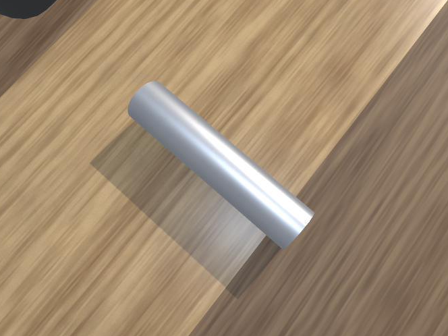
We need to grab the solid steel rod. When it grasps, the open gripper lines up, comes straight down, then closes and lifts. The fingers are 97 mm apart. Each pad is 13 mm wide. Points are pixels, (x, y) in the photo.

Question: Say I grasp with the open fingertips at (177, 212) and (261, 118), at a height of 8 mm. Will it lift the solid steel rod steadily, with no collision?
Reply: Yes.
